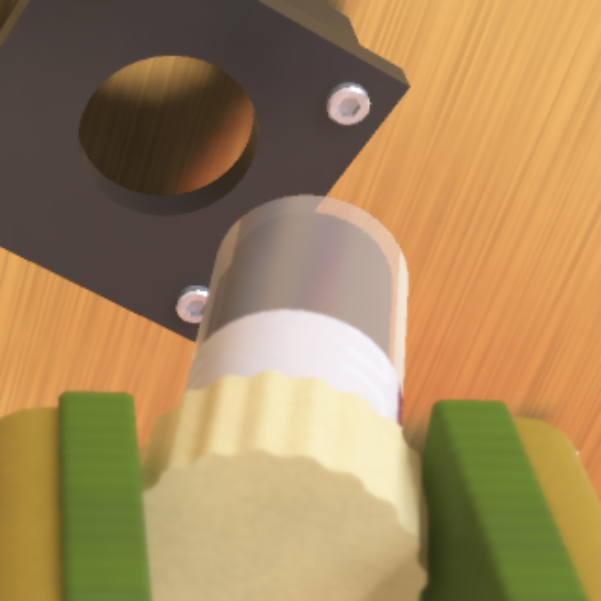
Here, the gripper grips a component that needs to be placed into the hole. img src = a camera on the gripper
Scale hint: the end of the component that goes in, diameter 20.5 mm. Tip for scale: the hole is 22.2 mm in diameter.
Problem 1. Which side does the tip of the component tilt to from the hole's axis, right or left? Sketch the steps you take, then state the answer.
Tip at (311, 274)
30 mm back along its center line: (286, 445)
If it were straight, that would be at (358, 450)
The difference has a component of 69.8 px left
At about 10.99 px/mm, that's 69.8 / 10.99 = 6.4 mm
Its back end leans asin(6.4 / 30) = 12° that way, so its tip points right
=> Right
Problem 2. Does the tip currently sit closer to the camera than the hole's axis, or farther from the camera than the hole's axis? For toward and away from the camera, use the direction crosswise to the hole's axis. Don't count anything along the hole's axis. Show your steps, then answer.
Tip at (311, 274), hole at (168, 138)
Gap along the axis ≈ 29.6 mm
Pushed straight in, it lands at (275, 144)
Its miss has a component of 28.7 px farther from the camera
Scale that way ≈ 7.13 px/mm
Offset = 28.7 / 7.13 = 4.0 mm
=> Farther
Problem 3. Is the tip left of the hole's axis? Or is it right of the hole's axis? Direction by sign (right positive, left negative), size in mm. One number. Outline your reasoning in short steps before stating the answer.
Tip at (311, 274), hole at (168, 138)
Gap along the axis ≈ 29.6 mm
Pushed straight in, it lands at (275, 144)
Its miss has a component of 104.4 px right
Scale that way ≈ 8.17 px/mm
Offset = 104.4 / 8.17 = 12.8 mm
=> 12.8
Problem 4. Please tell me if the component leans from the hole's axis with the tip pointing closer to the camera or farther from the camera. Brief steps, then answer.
If it were straight, the component would be seen about 34° from end-on
It's seen about 32° from end-on
Its back end leans 34 - 32 = 2° closer to the camera, so its tip points farther from the camera
=> Farther
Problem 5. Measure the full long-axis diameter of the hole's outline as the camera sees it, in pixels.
181 px
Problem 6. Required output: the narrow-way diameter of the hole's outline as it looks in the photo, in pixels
158 px
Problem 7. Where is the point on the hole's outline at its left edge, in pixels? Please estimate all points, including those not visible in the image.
(80, 157)
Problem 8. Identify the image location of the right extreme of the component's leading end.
(397, 266)
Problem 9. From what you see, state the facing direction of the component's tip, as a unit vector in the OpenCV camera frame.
[0.21, -0.50, 0.84]
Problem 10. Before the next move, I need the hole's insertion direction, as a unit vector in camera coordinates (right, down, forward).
[-0.01, -0.52, 0.86]
